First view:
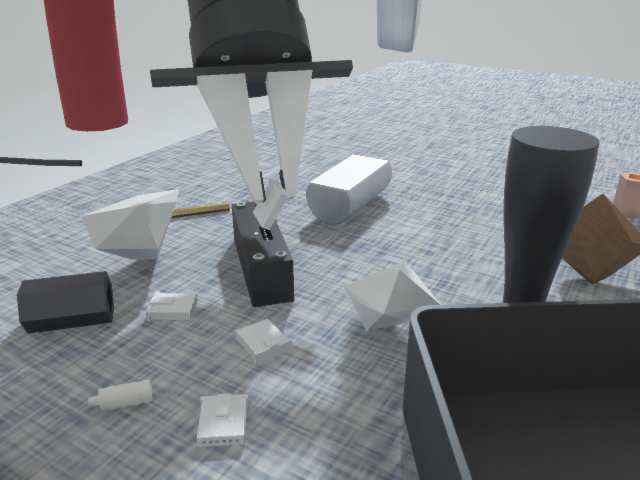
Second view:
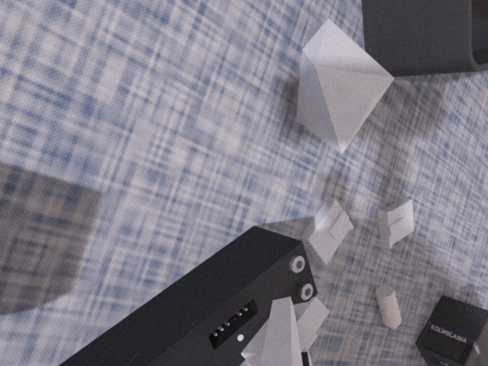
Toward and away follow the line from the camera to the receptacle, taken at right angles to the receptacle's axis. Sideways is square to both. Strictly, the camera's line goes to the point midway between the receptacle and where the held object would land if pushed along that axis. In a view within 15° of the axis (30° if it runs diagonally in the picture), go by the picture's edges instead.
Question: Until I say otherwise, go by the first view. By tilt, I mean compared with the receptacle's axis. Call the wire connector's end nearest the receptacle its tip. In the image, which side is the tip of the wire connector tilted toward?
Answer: Left
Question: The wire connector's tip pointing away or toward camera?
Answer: toward
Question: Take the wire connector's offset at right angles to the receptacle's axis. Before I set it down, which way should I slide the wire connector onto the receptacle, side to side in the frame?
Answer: Right
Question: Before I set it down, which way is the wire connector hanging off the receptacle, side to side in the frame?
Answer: Left
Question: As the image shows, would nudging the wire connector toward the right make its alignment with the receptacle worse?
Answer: No
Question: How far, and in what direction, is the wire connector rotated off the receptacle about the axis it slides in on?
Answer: 9 degrees counterclockwise
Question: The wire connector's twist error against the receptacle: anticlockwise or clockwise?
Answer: The twist error is anticlockwise.
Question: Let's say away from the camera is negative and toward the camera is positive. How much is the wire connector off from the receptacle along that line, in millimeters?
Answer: +3.8 mm
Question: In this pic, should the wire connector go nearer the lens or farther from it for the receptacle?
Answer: Farther
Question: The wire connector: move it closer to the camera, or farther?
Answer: Farther
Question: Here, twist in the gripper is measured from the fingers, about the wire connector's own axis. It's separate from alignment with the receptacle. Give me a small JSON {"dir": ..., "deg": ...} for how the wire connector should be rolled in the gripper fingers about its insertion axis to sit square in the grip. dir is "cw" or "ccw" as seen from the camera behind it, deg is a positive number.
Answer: {"dir": "cw", "deg": 9}
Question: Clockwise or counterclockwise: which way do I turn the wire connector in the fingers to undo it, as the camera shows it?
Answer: clockwise
